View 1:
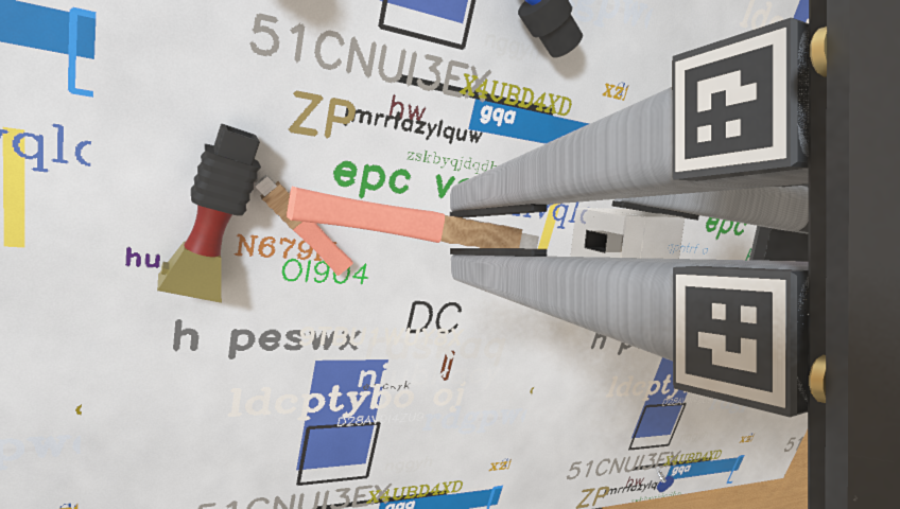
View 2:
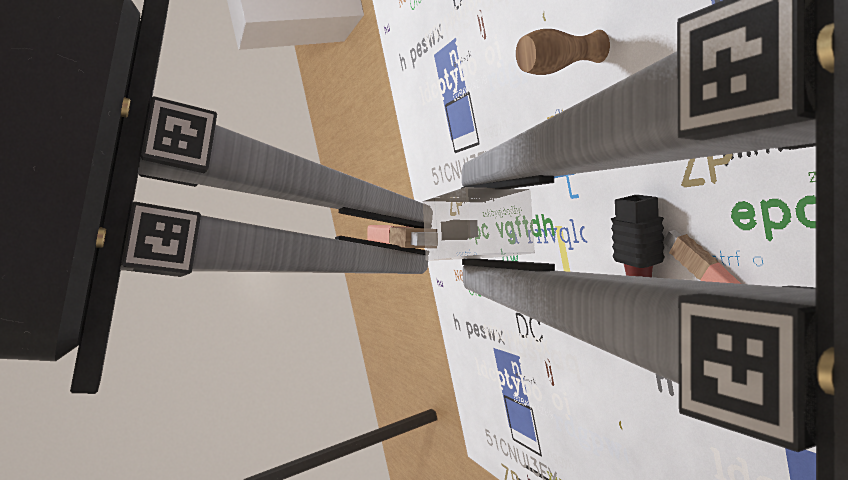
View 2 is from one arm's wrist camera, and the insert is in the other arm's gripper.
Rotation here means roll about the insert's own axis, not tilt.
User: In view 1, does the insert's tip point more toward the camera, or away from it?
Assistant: Away
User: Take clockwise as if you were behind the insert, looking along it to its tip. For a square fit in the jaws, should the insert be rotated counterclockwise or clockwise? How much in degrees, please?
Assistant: 7 degrees counterclockwise
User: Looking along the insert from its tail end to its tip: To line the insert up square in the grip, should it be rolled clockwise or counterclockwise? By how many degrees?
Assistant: 7 degrees counterclockwise
